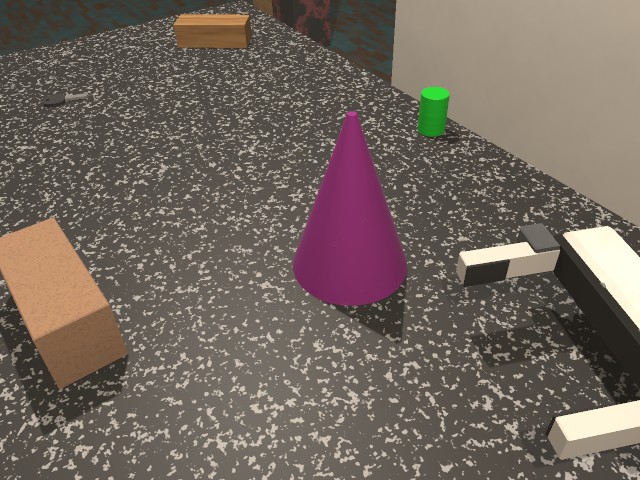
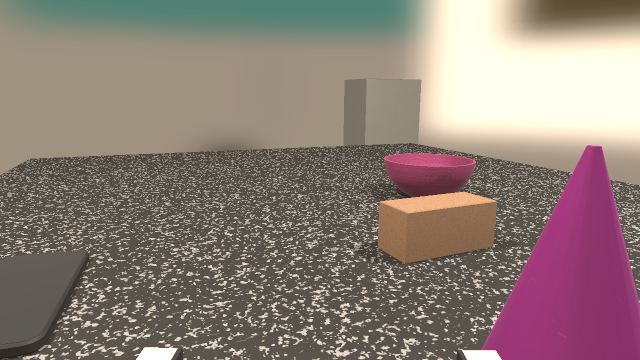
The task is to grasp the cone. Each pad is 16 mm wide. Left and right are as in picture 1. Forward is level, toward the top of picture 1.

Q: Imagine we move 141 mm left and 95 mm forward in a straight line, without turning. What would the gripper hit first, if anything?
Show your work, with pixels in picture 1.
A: Path of the gripper's tip: [502, 341] to [249, 230]
Height above the table: 44 mm to 44 mm
After 51 mm, a finger hits the cone at [384, 242].
Answer: The cone
